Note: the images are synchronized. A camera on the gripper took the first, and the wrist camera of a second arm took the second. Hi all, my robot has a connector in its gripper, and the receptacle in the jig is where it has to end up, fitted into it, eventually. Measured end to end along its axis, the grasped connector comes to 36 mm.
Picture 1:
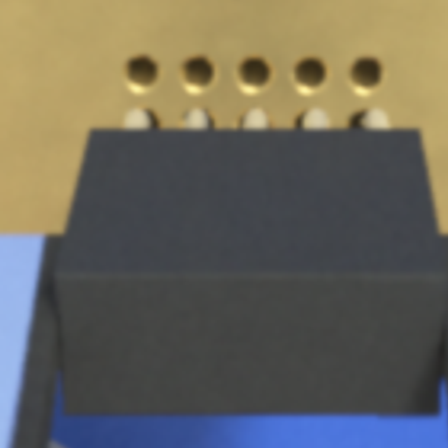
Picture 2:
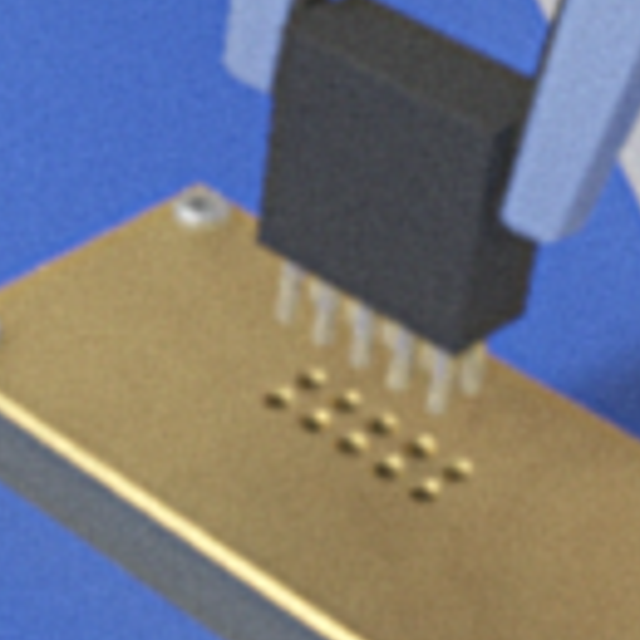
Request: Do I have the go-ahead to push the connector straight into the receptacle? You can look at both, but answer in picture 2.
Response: Yes. It's lined up and straight, so guide it straight in.
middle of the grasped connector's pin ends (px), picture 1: (256, 148)
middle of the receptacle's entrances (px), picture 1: (254, 100)
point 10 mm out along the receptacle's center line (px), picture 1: (252, 141)
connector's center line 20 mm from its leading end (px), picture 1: (253, 247)
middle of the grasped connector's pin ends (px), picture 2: (376, 351)
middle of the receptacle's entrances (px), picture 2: (365, 435)
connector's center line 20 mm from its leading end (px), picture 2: (400, 193)
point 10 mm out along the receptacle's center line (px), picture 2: (376, 360)
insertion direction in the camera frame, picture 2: [0.02, 0.79, 0.62]
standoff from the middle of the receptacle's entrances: 10.9 mm
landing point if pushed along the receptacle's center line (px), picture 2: (364, 432)
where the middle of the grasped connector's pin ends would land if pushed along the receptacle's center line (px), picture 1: (257, 103)
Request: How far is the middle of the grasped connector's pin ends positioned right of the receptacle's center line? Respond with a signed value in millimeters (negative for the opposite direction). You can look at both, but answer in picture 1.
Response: +0.3
